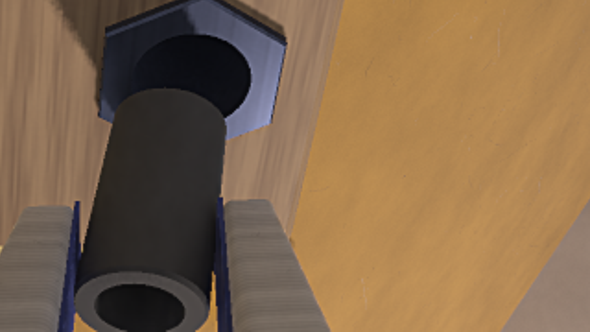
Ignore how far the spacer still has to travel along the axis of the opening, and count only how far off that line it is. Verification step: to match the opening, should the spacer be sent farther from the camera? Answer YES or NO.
NO

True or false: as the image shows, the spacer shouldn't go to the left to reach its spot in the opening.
True

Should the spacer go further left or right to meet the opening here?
right

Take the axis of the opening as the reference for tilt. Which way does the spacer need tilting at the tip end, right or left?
Left

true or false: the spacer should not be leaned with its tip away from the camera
false

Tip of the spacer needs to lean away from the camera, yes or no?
Yes

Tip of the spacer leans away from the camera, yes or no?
No
